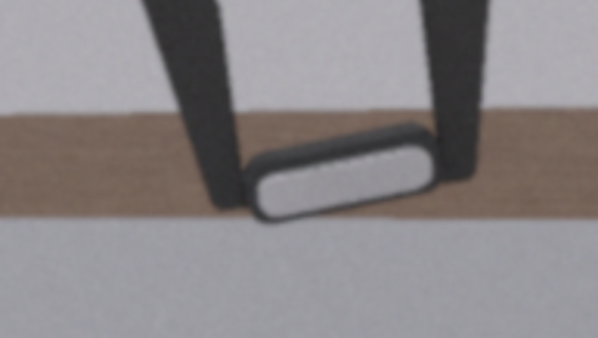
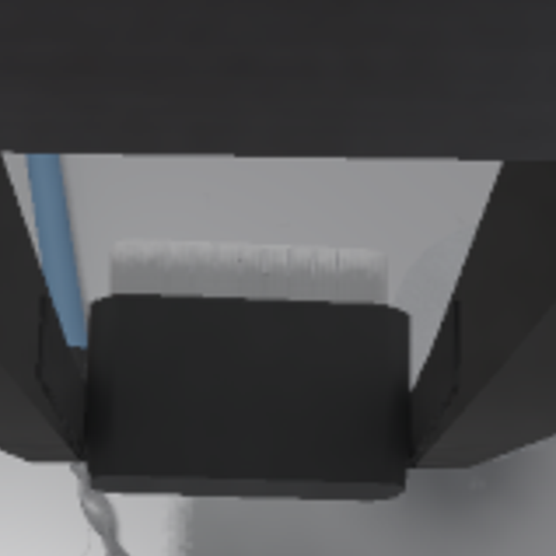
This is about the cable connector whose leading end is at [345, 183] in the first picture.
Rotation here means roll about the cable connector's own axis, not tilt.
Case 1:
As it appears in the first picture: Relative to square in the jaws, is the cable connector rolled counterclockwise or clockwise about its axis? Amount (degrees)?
5° counterclockwise
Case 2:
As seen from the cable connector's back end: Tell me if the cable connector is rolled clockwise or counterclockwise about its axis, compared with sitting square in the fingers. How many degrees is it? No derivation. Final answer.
5° clockwise
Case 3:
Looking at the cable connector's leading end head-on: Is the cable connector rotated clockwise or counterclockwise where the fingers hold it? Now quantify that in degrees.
5° counterclockwise
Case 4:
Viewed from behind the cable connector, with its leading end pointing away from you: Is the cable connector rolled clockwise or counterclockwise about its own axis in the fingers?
Clockwise
